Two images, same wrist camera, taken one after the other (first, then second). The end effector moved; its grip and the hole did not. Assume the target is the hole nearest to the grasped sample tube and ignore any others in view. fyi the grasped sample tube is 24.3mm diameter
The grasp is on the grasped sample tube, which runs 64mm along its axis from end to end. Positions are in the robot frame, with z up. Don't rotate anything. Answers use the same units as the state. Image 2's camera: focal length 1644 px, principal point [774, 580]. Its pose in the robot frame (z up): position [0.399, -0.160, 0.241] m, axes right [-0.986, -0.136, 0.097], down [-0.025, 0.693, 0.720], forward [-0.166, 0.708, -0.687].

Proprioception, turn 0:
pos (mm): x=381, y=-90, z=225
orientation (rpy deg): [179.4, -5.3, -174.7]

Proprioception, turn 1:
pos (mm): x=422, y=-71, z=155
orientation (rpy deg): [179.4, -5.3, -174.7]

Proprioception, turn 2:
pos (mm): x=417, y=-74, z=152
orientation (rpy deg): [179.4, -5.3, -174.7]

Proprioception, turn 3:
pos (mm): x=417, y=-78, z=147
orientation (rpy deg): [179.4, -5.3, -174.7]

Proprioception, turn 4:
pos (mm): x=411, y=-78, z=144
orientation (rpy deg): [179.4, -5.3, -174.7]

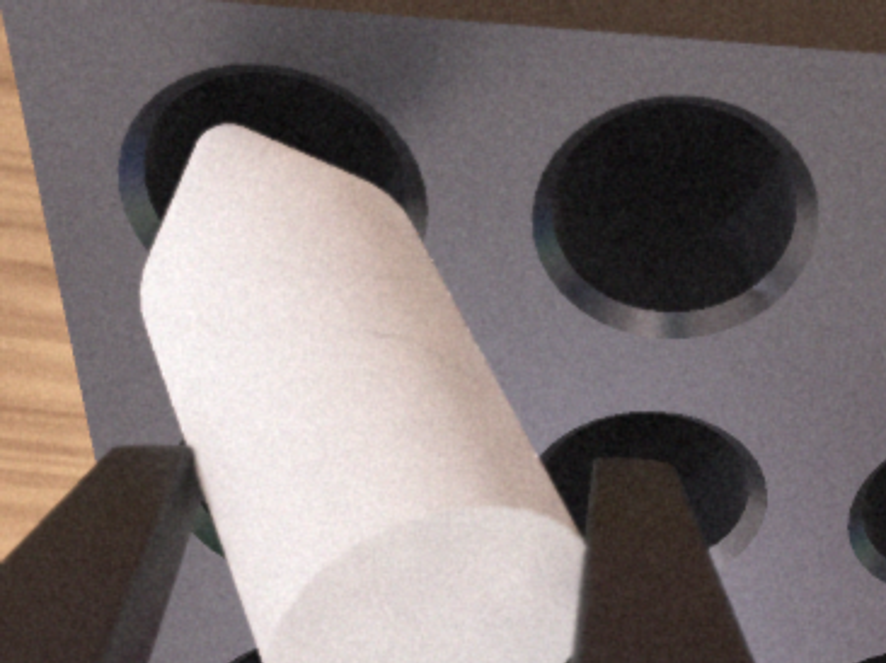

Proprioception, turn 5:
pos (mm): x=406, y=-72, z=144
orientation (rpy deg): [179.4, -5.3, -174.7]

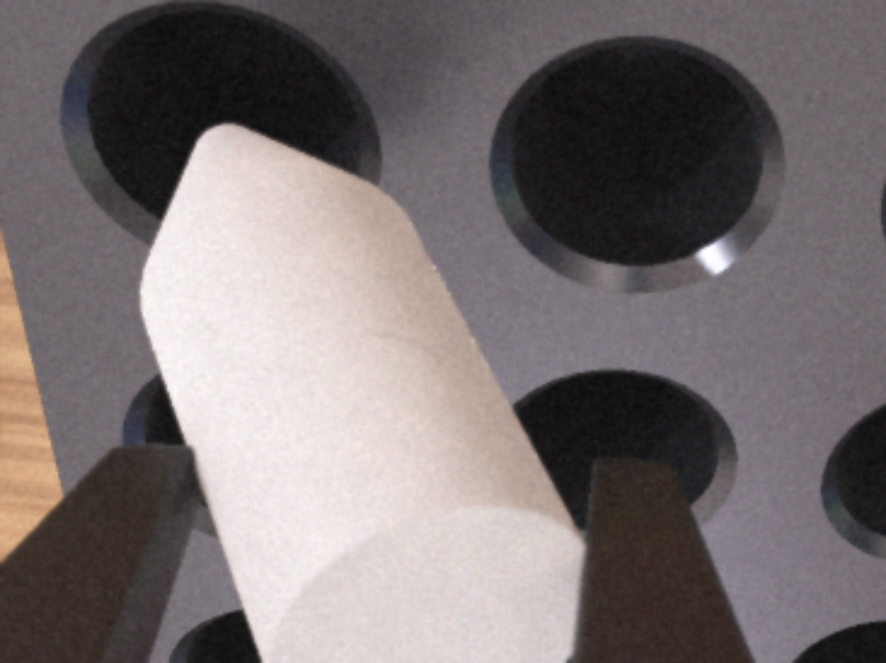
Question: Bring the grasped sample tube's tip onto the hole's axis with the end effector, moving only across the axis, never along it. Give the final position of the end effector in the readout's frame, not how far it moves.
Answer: x=406, y=-72, z=144

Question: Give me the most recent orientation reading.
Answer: [179.4, -5.3, -174.7]

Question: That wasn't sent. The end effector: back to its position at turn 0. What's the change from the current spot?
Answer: x=-25, y=-18, z=81
